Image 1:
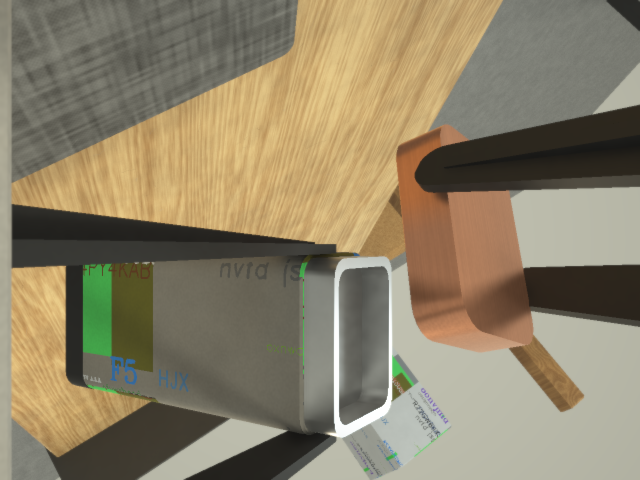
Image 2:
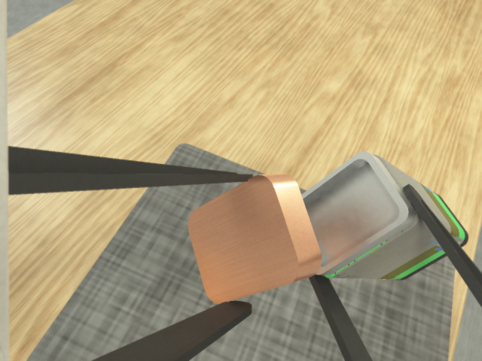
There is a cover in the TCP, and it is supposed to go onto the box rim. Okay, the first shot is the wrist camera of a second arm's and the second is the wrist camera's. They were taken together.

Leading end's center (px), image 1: [443, 248]
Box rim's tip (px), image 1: [365, 341]
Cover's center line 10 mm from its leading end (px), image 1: [479, 237]
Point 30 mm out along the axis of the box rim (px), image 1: [475, 352]
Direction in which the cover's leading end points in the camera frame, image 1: [-0.75, 0.27, 0.60]
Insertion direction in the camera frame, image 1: [-0.84, 0.00, 0.55]
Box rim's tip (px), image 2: [339, 213]
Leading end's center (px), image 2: [260, 238]
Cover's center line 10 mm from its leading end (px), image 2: [241, 242]
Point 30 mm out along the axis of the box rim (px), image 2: [302, 202]
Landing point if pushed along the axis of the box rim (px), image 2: [288, 242]
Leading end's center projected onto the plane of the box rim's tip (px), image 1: [369, 247]
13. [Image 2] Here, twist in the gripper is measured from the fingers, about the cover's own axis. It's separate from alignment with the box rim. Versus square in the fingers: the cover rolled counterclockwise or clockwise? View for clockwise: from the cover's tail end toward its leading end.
Counterclockwise
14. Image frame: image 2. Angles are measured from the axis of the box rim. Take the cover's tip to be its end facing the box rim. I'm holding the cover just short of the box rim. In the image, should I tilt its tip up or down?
Down
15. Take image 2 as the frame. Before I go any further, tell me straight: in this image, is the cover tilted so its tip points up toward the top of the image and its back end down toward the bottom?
Yes
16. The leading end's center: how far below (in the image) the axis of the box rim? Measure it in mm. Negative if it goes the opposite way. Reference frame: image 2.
15.6
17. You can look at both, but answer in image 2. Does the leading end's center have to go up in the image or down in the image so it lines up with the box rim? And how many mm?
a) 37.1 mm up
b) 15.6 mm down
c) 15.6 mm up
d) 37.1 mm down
c
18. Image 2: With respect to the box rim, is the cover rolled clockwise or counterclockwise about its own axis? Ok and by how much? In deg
16° clockwise
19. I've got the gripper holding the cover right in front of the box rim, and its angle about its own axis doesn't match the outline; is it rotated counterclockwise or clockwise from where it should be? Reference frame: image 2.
It's rotated 16° clockwise from where it should be.
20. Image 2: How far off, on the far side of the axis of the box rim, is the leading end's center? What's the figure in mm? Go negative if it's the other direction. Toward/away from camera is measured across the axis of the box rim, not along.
19.8
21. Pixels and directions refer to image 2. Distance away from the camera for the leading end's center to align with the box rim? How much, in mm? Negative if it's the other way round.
-19.8
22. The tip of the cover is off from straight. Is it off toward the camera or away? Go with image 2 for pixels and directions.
toward
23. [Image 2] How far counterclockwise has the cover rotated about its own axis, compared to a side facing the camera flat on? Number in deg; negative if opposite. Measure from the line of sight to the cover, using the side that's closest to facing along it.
8
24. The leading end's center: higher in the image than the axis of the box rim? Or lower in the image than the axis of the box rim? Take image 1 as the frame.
Higher
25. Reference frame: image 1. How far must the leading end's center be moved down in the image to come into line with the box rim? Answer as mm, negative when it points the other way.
25.2
